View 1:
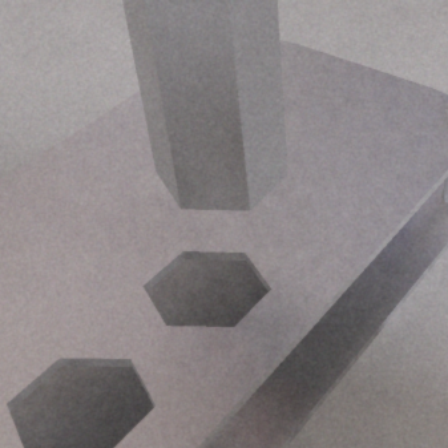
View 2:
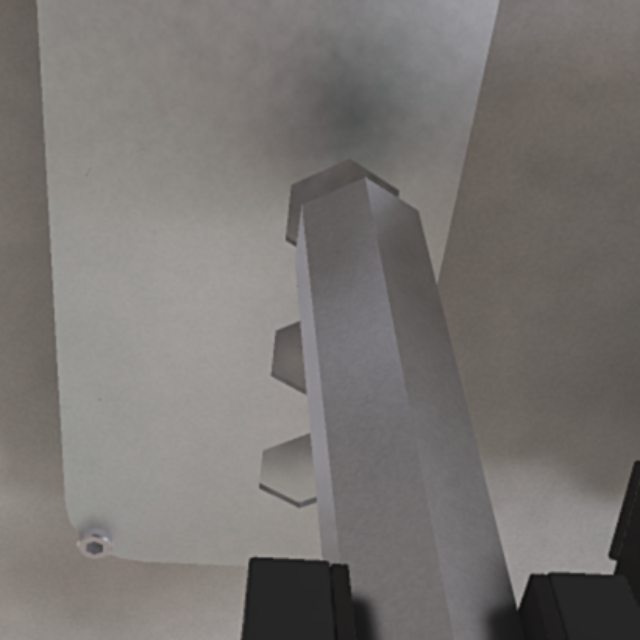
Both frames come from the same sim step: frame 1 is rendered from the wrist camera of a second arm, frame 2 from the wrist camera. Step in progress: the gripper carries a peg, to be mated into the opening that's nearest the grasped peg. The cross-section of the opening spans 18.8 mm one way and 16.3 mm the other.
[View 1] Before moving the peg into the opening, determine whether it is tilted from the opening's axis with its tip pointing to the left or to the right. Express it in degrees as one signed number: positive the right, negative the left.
1.1

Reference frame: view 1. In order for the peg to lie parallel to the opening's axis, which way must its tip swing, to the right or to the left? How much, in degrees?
1.1° left

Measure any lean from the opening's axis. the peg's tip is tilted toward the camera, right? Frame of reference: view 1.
no

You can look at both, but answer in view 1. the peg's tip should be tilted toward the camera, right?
yes

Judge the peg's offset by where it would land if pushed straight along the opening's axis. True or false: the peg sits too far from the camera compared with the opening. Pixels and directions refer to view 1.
True

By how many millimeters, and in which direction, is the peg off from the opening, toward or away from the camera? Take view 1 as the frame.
4.7 mm away from the camera

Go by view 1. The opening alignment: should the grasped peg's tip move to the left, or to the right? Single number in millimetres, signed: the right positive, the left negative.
-3.9

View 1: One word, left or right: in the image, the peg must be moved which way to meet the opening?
left

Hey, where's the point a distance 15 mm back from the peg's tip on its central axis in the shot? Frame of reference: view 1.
(210, 78)

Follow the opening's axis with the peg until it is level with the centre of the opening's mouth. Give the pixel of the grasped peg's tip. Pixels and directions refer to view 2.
(345, 179)

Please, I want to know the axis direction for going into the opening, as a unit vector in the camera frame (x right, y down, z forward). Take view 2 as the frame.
[0.00, -0.67, 0.74]

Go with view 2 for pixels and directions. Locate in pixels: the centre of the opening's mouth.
(341, 216)

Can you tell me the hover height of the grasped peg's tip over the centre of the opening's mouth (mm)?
16.8

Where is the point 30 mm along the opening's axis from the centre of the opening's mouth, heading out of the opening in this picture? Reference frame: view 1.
(184, 109)

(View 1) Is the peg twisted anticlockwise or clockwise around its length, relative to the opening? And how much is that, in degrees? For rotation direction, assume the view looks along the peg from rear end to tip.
0.0°

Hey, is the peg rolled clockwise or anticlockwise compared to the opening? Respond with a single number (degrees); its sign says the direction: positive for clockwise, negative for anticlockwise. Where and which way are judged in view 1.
0.0

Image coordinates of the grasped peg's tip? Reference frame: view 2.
(355, 236)

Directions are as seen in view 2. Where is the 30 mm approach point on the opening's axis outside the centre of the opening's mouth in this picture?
(358, 329)

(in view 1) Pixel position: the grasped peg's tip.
(222, 173)

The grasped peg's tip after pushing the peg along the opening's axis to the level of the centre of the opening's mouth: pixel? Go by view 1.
(231, 264)

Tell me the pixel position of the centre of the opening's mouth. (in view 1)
(207, 287)

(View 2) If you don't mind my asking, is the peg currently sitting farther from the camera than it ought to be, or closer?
closer

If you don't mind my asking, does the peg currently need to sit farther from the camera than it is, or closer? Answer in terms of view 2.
farther
